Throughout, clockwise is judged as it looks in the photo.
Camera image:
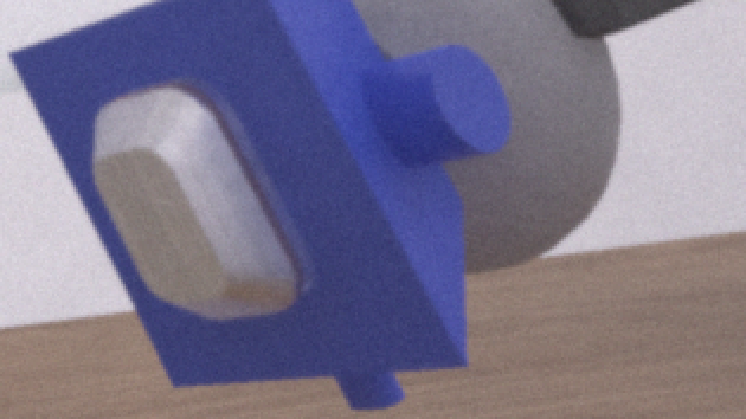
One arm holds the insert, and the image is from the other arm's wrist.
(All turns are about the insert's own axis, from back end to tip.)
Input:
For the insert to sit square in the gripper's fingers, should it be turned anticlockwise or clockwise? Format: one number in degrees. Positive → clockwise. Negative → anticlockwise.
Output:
-4
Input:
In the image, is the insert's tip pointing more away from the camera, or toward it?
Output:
Toward
